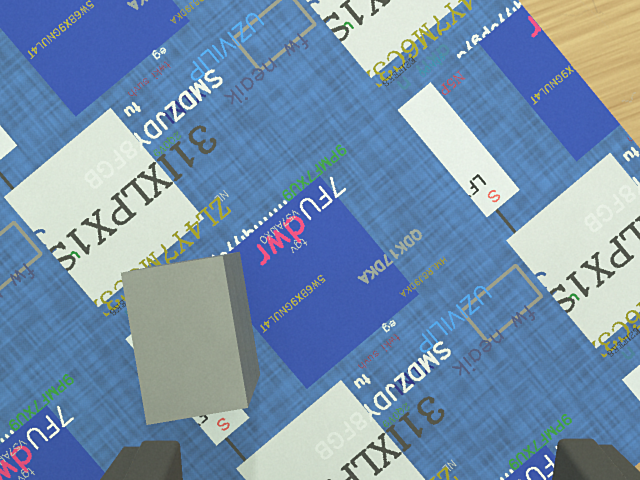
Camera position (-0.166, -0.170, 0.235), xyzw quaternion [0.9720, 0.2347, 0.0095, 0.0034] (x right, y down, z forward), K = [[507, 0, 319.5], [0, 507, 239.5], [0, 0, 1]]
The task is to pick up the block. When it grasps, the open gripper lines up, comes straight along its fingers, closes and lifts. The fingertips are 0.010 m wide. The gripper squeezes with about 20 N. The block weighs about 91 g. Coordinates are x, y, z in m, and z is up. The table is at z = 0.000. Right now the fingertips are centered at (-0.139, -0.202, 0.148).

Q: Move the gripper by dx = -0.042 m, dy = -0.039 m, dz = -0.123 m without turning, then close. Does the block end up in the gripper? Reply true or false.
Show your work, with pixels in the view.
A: Open fingertips: (123, 369) and (278, 369)
Their height above the table: 0.025 m
Way in: clear.
The fingers overlap it by 0.023 m from their tips.
Width at the pads: 0.040 m
Once gripped, the pads press on it about 5° from head-on.
Weight: about 91 g
Center of mass: (198, 329)
The pads can hold that.
Answer: true
